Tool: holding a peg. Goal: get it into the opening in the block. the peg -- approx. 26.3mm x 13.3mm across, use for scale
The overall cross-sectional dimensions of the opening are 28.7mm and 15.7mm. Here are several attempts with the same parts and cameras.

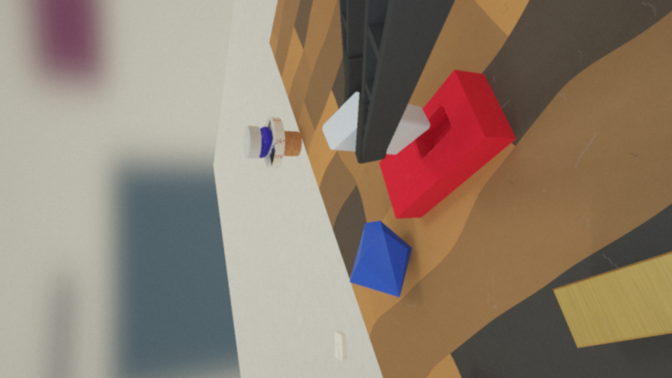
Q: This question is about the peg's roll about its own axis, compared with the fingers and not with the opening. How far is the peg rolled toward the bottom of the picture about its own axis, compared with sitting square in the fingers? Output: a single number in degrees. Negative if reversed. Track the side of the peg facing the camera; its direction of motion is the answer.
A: -1.3

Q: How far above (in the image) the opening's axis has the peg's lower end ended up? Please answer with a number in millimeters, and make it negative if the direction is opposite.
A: 0

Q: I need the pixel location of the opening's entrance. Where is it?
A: [430, 132]

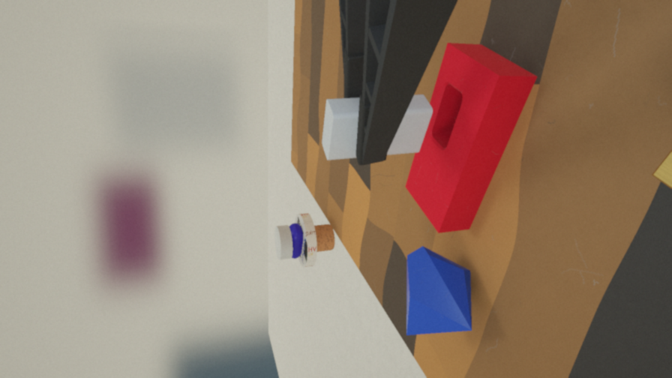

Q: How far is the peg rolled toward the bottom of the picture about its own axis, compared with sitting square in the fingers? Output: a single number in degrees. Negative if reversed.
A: -14.4

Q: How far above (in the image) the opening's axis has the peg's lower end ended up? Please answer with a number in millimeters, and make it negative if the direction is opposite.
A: -3

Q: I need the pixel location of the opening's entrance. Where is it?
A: [444, 116]

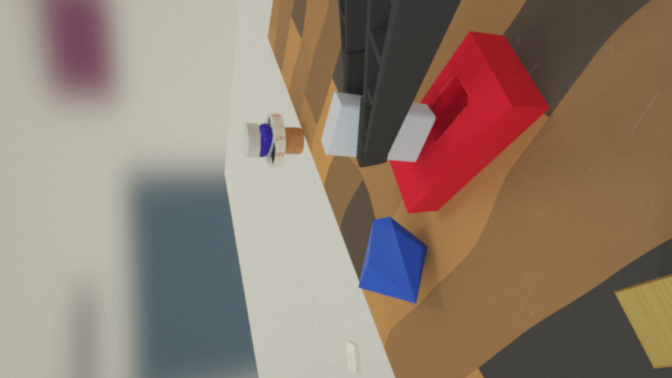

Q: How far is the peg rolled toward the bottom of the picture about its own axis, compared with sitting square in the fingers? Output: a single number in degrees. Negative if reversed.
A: -19.8

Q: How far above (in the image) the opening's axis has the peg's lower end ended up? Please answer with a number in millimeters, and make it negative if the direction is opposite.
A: -11

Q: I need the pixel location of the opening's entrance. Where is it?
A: [443, 109]

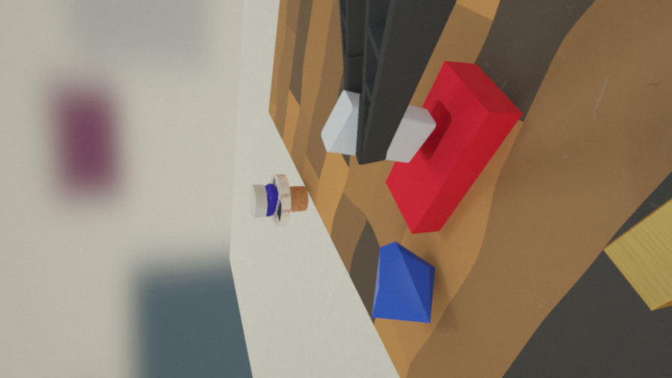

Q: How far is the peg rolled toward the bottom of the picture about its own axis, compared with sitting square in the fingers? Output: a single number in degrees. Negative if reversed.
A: -11.3

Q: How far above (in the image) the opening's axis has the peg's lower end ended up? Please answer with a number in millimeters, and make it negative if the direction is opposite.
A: -3

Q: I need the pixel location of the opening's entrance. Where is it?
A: [431, 131]

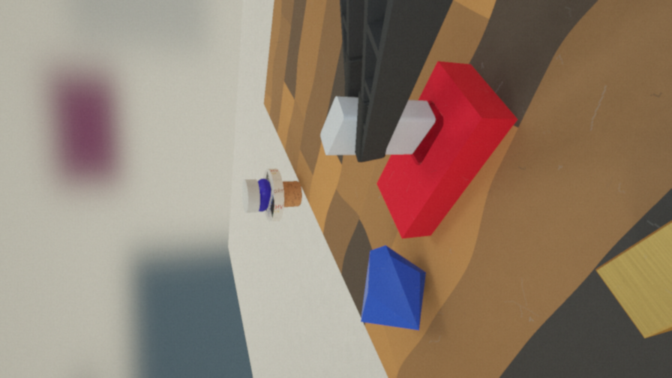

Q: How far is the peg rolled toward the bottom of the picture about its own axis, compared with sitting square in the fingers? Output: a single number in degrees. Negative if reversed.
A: -3.9

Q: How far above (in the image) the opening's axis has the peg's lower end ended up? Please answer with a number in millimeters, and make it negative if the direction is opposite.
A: 3

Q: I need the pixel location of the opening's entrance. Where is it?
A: [423, 133]

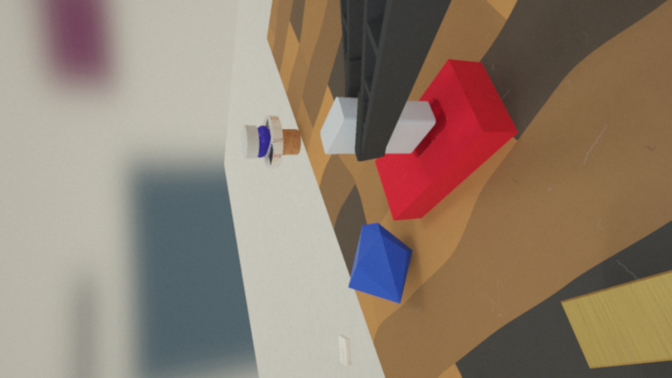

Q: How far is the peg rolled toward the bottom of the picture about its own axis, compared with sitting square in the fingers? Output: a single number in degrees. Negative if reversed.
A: 0.0

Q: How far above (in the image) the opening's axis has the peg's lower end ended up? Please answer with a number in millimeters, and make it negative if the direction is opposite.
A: 0

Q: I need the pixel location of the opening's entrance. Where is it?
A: [425, 128]

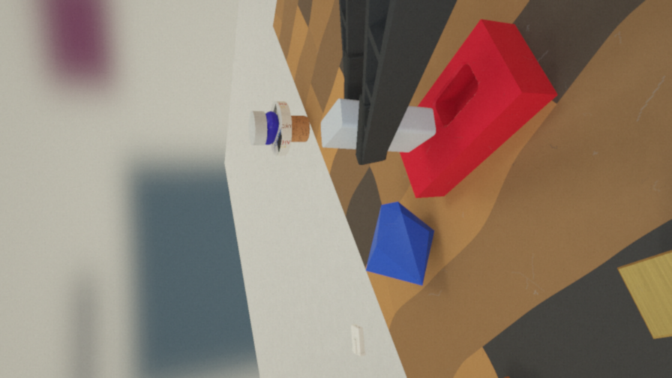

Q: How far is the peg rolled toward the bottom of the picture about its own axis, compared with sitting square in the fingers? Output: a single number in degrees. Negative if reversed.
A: 14.3

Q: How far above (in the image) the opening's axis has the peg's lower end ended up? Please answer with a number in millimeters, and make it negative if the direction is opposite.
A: -17

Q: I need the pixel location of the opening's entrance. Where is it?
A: [453, 96]

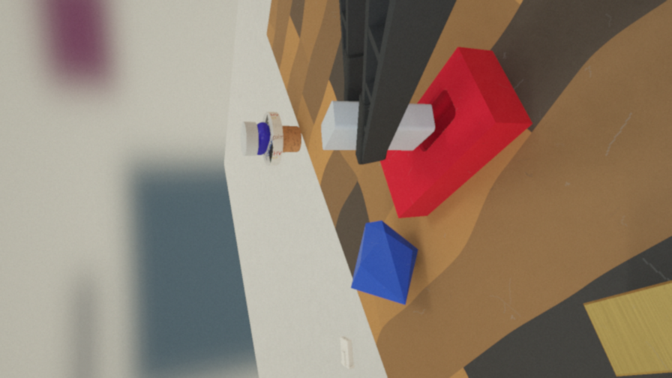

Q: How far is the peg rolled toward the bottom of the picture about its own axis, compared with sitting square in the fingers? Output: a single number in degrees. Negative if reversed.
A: 12.9

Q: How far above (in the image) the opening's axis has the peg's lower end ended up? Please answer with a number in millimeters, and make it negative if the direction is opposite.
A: -4

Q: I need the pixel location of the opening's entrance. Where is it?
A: [432, 120]
